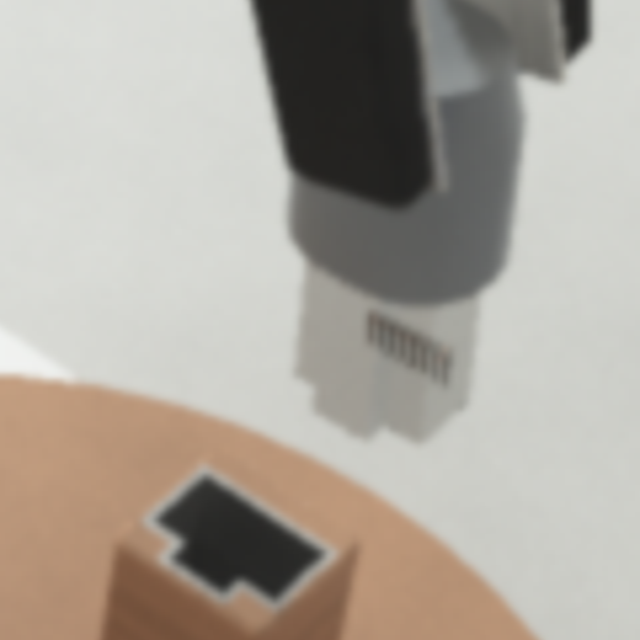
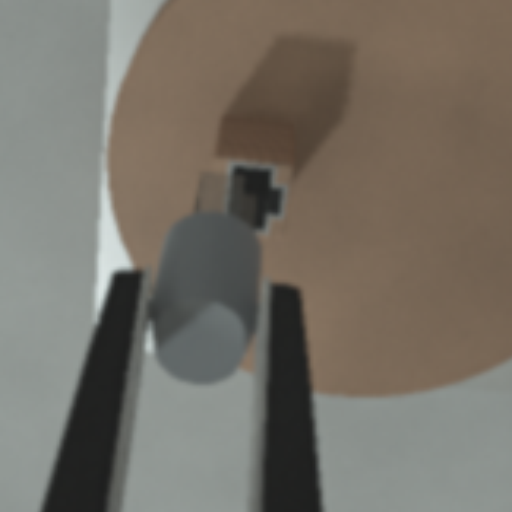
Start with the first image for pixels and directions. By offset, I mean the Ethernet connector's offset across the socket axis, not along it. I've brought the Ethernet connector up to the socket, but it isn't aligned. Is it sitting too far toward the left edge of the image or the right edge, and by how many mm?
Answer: The right edge, 8.5 mm
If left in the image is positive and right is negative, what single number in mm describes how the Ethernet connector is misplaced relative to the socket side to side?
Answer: -8.5 mm
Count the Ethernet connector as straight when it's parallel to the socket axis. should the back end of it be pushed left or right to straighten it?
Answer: right
